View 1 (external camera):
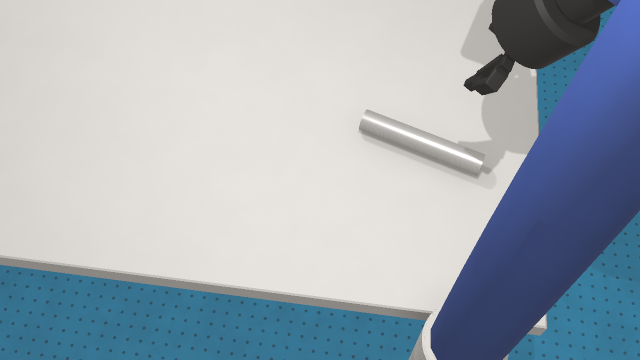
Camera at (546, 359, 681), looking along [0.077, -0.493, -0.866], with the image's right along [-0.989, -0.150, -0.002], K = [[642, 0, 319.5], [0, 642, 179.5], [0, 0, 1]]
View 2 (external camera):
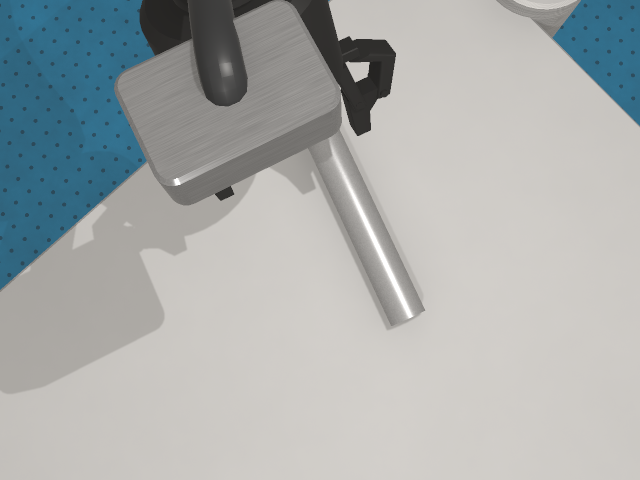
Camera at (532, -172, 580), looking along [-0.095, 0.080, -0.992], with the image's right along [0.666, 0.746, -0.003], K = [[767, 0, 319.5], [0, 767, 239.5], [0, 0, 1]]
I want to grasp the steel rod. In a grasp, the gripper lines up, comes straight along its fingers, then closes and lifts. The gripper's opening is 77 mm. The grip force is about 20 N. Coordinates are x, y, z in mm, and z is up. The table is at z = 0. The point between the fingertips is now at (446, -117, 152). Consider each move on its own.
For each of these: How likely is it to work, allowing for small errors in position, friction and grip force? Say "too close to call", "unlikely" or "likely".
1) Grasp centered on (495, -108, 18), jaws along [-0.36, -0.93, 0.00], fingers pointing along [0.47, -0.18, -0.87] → too close to call
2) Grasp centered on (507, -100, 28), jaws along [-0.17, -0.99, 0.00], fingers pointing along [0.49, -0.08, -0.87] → unlikely
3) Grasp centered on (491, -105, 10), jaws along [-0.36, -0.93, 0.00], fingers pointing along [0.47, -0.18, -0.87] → likely
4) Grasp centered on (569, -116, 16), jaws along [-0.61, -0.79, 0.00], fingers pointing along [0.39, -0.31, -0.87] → unlikely
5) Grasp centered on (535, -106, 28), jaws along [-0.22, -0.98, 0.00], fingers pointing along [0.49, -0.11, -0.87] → unlikely
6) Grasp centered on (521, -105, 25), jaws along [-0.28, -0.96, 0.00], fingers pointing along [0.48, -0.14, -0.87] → unlikely
